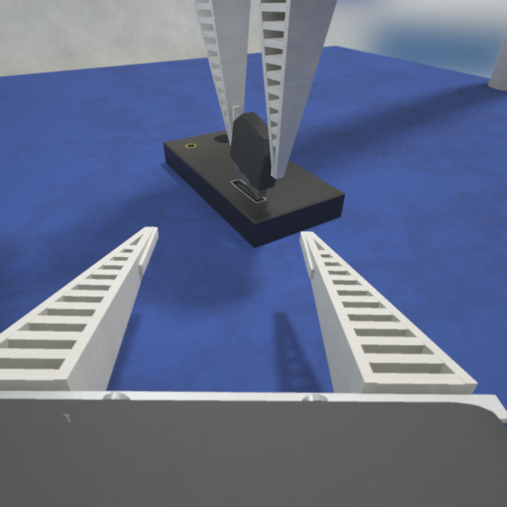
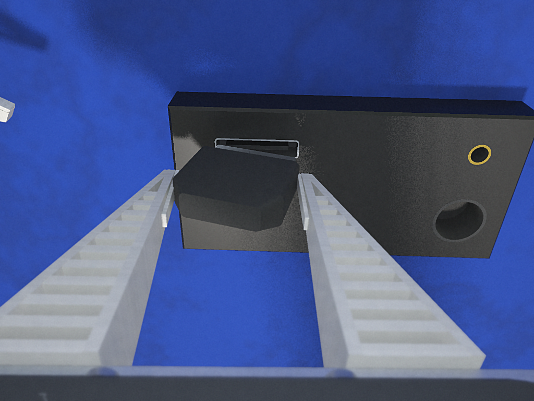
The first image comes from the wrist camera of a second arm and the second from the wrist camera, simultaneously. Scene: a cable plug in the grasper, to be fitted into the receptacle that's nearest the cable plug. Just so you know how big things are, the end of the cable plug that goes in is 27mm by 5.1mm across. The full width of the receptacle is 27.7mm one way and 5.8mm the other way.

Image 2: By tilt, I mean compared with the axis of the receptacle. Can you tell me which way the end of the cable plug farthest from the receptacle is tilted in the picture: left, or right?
Left
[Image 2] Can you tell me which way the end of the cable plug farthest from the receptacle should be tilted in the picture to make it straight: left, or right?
Right
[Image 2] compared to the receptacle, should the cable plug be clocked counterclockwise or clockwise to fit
counterclockwise
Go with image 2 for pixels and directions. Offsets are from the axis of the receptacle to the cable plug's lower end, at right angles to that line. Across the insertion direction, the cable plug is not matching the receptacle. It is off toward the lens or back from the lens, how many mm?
Back from the lens, 1 mm.
